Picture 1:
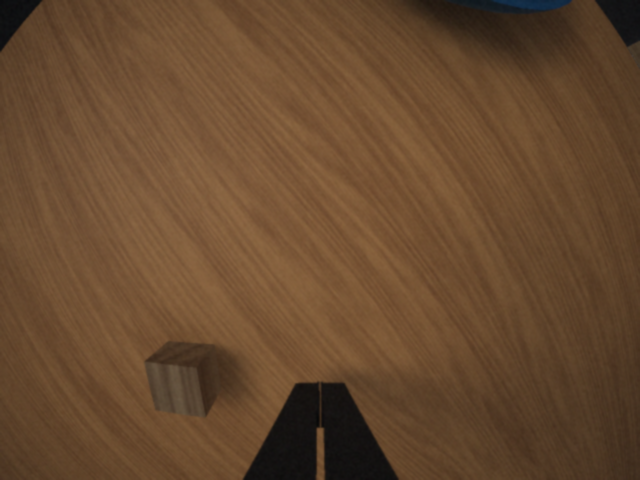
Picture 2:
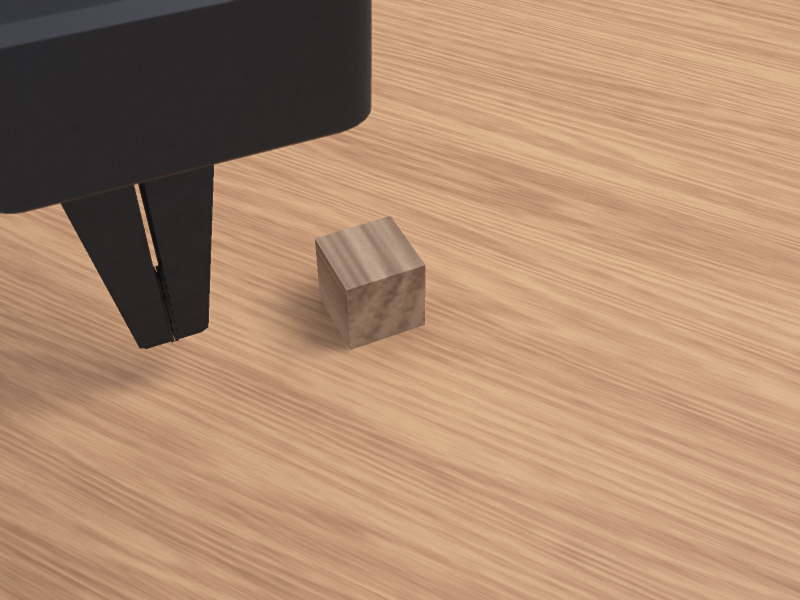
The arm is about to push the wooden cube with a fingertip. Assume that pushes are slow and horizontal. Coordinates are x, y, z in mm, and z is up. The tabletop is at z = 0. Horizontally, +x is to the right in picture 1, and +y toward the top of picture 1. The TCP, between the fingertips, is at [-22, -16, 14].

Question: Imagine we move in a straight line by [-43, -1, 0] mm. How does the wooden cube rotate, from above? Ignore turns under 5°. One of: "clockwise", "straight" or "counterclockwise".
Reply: straight

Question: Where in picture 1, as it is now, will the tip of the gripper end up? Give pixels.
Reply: [198, 384]

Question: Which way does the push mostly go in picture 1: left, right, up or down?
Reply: left

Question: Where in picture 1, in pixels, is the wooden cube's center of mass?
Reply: [185, 377]
